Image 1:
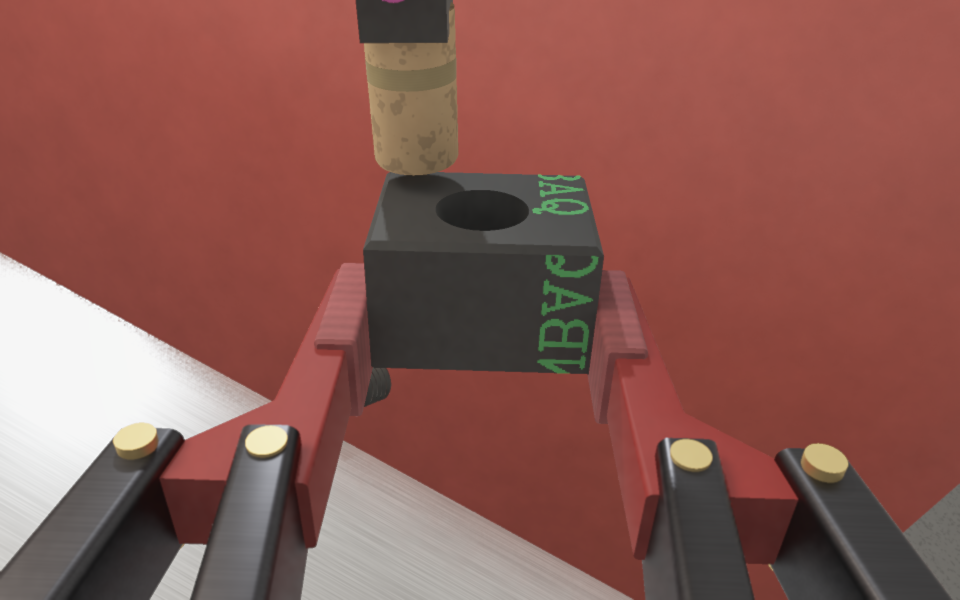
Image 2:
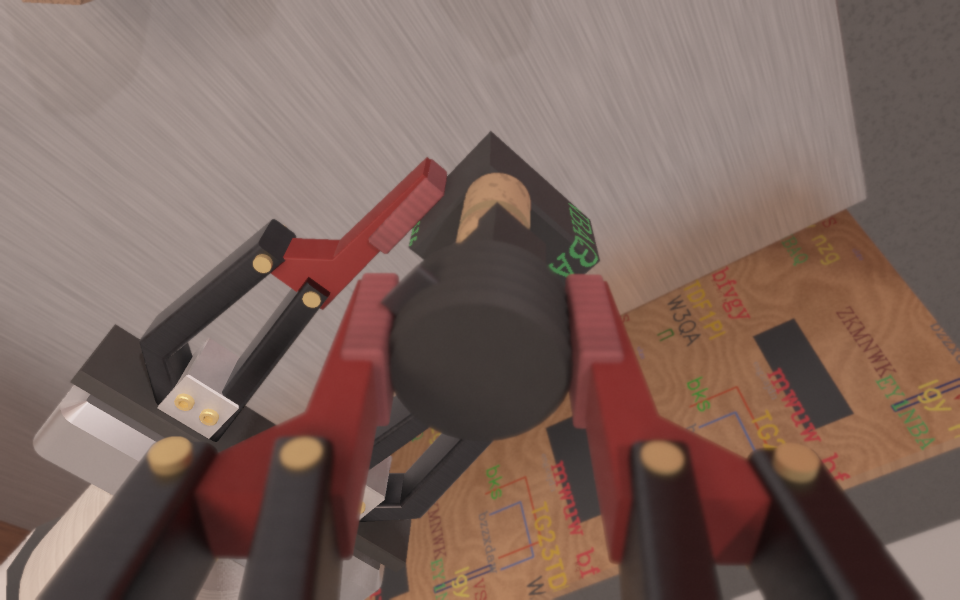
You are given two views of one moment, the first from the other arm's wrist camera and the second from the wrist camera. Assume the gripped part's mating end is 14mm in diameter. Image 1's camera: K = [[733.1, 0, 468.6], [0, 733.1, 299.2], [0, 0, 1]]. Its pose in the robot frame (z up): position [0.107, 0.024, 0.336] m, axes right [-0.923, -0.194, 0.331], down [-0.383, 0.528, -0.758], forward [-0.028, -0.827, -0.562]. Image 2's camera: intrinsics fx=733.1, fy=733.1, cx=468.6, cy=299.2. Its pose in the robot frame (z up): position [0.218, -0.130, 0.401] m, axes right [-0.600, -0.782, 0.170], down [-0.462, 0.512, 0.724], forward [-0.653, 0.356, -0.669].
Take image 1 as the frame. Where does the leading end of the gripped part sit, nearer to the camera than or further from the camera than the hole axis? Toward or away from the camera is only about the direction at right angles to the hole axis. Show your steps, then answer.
Image 1: leading end at (417, 158), hole at (482, 209)
Image 2: leading end at (497, 202), hole at (498, 260)
Let g be the gap along the axis, d the offset away from image 1's camera, and s the offset to the right in image 1
s ≈ -10.6 mm
In image 1 it looks 8.3 mm out along the axis: 0.9 g + 0.43 d + 0.02 s = 8.3
In image 2 it looks -12.4 mm out along the axis: 0.49 g - 0.67 d + 0.56 s = -12.4
Solving: g = 3.6 mm, d = 12.3 mm
Final answer: further
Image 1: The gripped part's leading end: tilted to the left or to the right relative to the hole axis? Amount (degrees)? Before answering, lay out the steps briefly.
Leading end at (417, 158)
20 mm back along its center line: (409, 36)
If it were straight, that would be at (414, 35)
The difference has a component of 4.2 px to the left
At about 6.54 px/mm, that's 4.2 / 6.54 = 0.6 mm
Its back end leans asin(0.6 / 20) = 2° that way, so its leading end points to the right
Final answer: right, 2°
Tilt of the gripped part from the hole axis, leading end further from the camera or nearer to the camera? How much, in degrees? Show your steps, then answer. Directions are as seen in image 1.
If it were straight, the gripped part would be seen about 68° from end-on
It's seen about 66° from end-on
Its back end leans 68 - 66 = 2° nearer to the camera, so its leading end points further from the camera
Final answer: further, 2°
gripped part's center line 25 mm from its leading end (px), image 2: (490, 260)
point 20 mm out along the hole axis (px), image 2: (498, 307)
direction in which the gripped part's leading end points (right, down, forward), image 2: [0.08, -0.54, 0.84]
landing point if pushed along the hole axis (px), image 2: (497, 195)
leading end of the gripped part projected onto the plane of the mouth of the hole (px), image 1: (417, 177)
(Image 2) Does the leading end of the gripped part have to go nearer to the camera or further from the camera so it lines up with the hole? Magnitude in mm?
further, 16.2 mm
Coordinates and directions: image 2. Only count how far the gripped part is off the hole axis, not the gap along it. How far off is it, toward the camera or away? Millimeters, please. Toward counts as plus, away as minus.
+16.2 mm
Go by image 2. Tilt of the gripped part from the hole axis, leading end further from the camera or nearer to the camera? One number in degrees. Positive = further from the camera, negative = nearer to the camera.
-1
